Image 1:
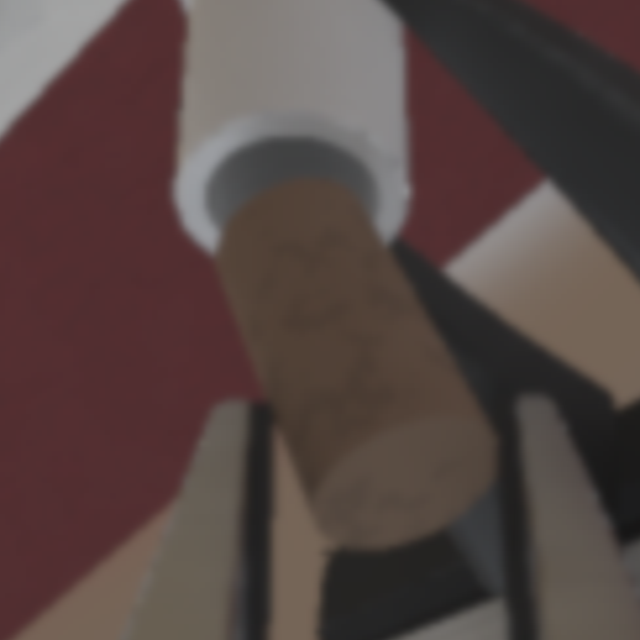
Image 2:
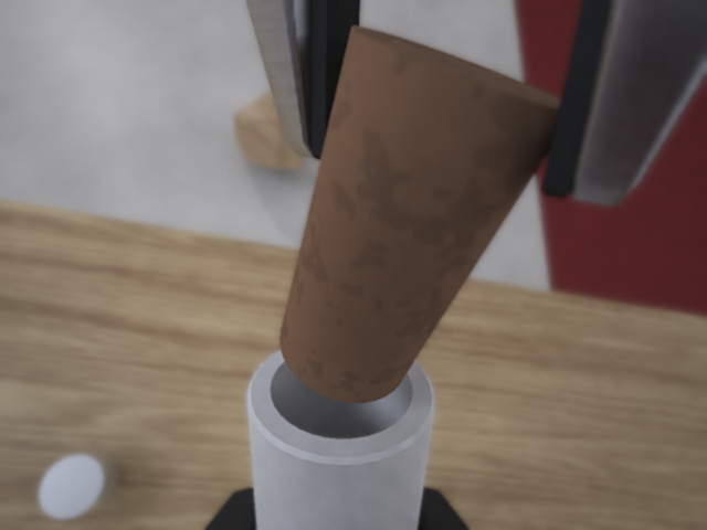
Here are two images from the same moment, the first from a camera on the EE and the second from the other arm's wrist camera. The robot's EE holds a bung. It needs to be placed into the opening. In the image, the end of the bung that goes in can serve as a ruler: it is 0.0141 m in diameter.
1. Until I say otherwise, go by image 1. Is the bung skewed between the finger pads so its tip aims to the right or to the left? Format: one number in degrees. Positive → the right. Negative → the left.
-19

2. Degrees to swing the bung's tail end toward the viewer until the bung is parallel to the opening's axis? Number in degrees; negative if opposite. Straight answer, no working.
-2

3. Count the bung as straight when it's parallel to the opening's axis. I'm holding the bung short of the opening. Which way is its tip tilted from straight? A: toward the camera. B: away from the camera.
B

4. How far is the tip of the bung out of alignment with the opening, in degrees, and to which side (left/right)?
19 degrees, left

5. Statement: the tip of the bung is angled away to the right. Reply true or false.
false

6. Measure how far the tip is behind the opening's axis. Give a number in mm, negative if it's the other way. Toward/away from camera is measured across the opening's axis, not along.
-0.2

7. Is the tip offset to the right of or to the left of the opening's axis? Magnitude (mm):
0.0 mm
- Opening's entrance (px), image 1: (292, 201)
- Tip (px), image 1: (291, 239)
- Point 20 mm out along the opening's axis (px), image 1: (288, 384)
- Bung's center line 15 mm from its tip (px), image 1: (352, 369)
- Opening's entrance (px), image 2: (341, 383)
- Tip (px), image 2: (344, 345)
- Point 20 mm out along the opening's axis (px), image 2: (348, 196)
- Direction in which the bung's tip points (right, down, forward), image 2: [-0.29, 0.79, 0.55]
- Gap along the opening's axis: 4.6 mm
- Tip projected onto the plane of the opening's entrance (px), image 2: (342, 382)
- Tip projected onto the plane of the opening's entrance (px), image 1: (292, 200)

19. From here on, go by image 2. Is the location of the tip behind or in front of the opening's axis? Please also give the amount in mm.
0.1 mm behind
